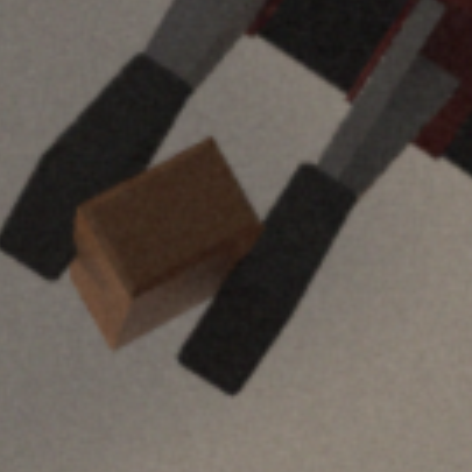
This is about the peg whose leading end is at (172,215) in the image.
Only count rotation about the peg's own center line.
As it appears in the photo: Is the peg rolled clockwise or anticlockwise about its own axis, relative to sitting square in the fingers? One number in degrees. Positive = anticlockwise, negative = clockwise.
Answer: -27.9

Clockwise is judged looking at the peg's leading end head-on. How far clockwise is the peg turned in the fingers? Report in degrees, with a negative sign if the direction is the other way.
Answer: +27.9

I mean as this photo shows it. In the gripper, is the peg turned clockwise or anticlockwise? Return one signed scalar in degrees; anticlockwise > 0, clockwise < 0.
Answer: -27.9

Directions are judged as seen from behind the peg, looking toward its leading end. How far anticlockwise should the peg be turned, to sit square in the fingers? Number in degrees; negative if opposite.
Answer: -27.9
